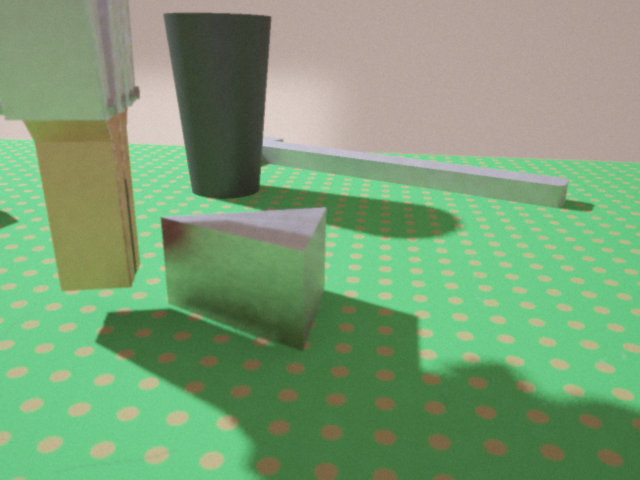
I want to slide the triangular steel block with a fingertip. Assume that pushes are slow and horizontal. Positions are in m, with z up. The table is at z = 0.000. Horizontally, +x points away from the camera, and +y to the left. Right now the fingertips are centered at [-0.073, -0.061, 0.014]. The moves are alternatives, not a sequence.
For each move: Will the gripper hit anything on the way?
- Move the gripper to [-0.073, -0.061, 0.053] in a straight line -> No.
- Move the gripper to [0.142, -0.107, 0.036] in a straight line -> Yes.
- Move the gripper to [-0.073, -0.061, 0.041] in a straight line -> No.
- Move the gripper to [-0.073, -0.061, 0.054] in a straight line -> No.
